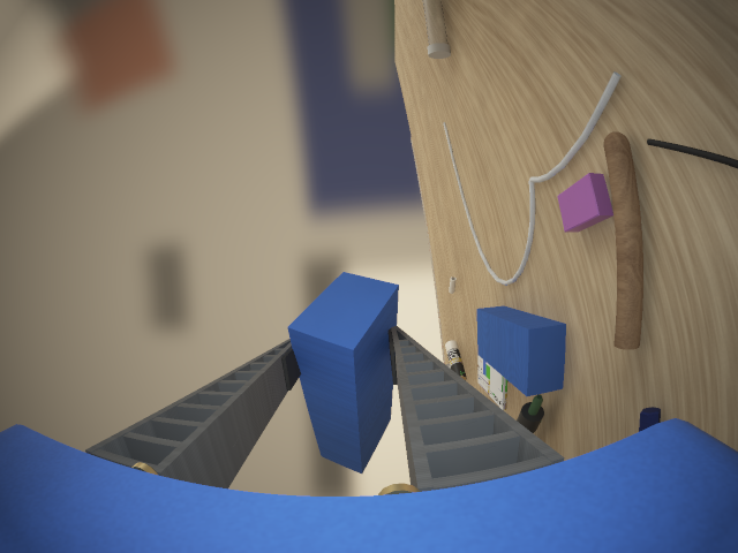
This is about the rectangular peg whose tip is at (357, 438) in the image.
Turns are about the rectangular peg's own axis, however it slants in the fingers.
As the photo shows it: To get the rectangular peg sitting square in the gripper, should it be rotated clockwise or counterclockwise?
counterclockwise
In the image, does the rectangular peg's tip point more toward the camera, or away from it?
away
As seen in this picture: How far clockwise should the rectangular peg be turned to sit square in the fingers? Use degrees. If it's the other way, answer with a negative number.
-26
